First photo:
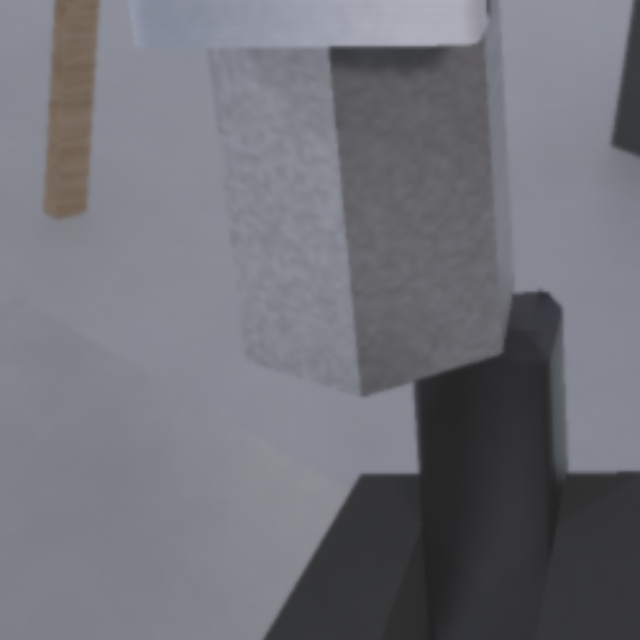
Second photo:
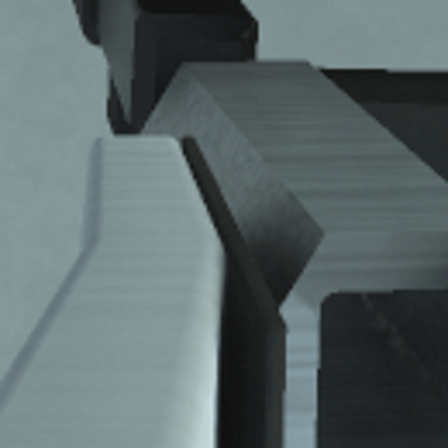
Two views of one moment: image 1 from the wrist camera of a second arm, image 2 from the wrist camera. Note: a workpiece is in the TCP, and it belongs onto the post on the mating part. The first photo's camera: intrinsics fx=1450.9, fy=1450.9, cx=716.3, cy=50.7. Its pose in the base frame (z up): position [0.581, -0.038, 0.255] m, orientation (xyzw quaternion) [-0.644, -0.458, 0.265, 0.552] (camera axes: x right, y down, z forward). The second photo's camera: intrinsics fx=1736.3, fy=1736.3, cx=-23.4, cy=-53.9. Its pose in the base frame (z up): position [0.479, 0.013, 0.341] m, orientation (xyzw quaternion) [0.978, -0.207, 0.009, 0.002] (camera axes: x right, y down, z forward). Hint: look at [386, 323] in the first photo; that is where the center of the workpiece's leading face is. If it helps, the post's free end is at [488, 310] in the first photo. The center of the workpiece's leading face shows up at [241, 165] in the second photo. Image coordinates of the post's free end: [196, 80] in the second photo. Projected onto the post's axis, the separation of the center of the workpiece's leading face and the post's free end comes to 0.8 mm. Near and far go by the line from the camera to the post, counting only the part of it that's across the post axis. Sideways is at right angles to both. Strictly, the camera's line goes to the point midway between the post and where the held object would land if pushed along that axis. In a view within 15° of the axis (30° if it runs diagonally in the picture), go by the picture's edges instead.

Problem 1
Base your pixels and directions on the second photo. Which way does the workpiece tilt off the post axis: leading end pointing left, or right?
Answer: Left

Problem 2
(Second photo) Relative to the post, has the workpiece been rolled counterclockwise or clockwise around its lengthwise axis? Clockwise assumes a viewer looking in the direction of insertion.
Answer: Counterclockwise

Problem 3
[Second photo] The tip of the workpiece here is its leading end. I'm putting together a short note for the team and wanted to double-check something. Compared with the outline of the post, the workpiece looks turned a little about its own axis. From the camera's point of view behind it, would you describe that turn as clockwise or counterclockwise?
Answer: Counterclockwise

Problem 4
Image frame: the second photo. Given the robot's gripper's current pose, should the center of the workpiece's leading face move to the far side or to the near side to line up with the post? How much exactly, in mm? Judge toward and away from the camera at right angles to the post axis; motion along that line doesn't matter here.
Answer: Near side, 7.4 mm

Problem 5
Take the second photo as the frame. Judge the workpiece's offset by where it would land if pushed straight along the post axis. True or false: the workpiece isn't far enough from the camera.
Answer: False
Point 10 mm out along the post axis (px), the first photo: [482, 176]
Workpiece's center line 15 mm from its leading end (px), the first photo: [369, 117]
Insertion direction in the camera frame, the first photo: [0.01, 0.97, 0.25]
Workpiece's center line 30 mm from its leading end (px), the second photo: [358, 314]
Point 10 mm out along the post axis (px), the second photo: [215, 115]
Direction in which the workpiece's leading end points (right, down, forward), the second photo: [-0.08, -0.17, 0.98]
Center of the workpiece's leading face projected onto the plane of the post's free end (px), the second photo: [239, 162]
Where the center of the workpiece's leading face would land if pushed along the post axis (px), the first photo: [387, 334]

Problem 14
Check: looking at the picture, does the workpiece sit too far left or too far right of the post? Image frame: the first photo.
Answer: Too far left

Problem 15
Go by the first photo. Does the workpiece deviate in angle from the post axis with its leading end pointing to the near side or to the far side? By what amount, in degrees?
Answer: Far side, 4°

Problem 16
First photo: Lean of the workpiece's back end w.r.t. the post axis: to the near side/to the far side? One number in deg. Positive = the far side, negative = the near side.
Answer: -4

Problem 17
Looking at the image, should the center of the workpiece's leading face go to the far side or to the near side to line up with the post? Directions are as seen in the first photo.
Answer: Far side
